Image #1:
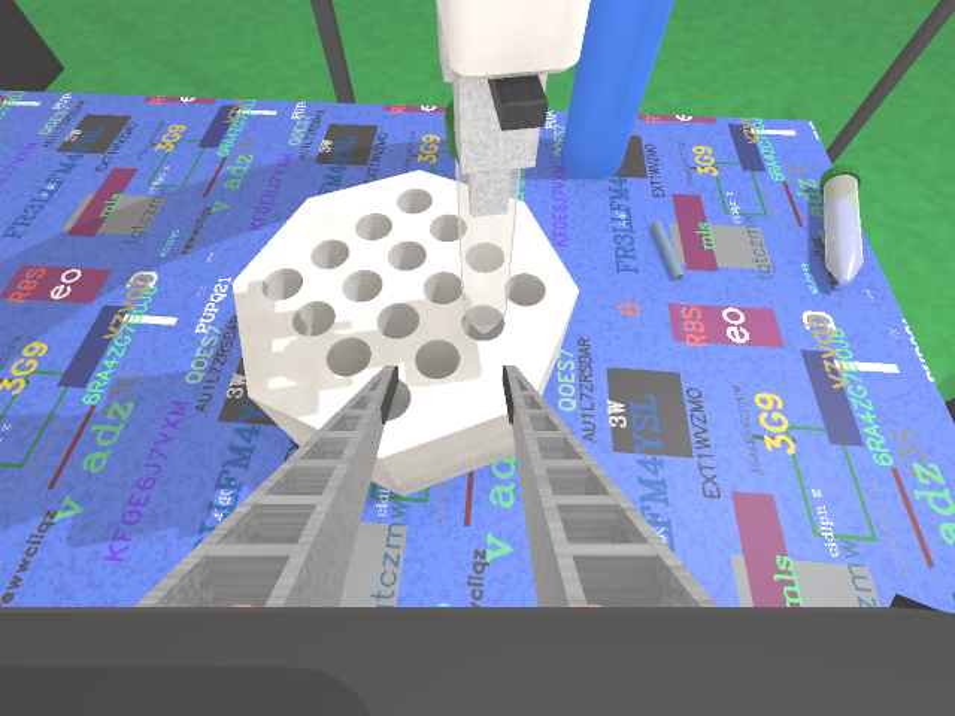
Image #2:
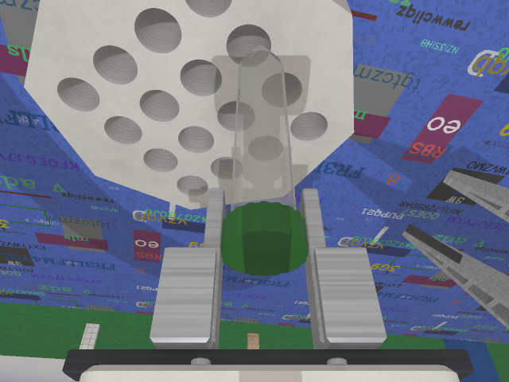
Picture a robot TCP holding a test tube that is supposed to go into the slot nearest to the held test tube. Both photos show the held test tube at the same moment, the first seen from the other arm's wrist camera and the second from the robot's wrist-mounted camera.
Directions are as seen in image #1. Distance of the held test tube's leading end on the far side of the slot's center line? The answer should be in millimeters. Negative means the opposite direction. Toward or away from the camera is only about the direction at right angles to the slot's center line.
-6.4

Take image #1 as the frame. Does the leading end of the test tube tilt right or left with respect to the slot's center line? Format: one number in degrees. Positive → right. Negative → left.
0

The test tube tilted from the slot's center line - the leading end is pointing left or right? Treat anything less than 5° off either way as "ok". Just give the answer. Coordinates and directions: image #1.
ok
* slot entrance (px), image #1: (483, 322)
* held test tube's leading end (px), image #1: (484, 329)
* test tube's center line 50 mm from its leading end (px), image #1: (485, 271)
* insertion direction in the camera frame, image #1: [0.02, 0.50, 0.86]
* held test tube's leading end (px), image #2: (260, 50)
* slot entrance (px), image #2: (248, 46)
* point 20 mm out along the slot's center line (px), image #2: (248, 66)
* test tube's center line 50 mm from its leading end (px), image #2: (261, 106)
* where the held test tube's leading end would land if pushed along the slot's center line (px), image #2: (260, 47)
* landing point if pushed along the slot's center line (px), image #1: (484, 332)

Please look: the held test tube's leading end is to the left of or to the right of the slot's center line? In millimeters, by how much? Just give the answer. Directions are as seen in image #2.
right, 6.5 mm
